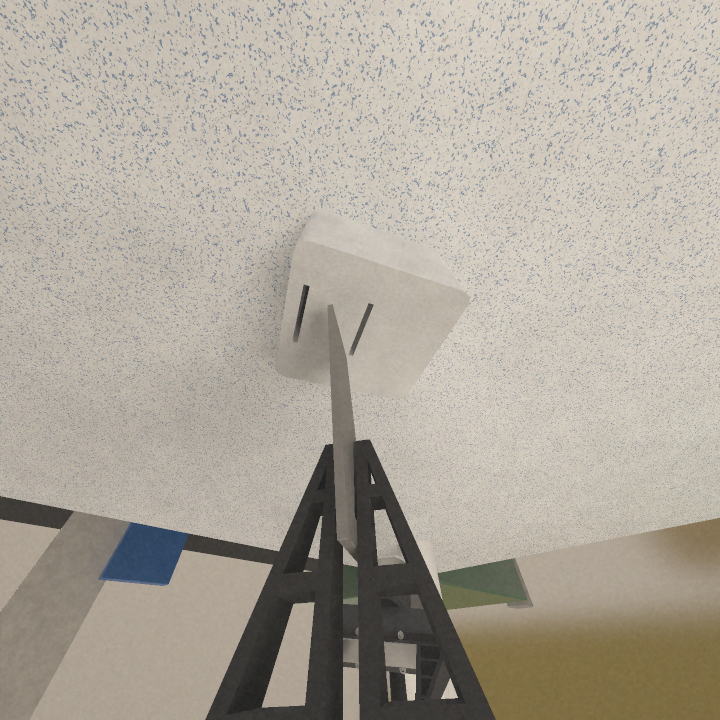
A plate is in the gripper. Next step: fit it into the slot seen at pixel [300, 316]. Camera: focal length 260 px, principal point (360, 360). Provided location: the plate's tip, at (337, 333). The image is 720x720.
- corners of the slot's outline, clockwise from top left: (303, 284), (309, 286), (297, 342), (292, 341)
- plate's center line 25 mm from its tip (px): (341, 374)
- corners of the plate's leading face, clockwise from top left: (327, 304), (332, 303), (346, 358), (342, 358)
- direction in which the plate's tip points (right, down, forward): [-0.11, -0.67, 0.73]
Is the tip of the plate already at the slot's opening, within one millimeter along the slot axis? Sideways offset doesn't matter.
no
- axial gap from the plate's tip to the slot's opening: 6.3 mm
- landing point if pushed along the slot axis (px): (338, 325)
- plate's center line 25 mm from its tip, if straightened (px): (335, 373)
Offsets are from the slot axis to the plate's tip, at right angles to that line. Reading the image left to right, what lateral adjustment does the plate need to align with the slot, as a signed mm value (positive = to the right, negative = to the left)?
-17.6 mm
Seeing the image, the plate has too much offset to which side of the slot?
The right
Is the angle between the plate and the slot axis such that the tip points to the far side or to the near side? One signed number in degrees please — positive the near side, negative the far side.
0
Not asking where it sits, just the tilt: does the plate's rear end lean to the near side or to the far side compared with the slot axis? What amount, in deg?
0 deg
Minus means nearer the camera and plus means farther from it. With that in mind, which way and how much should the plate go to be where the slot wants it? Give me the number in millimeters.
-1.3 mm
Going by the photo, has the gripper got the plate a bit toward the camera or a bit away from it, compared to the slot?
A bit away from the camera, 1.3 mm.
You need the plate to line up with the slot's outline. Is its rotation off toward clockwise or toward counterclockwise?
It's off toward counterclockwise.
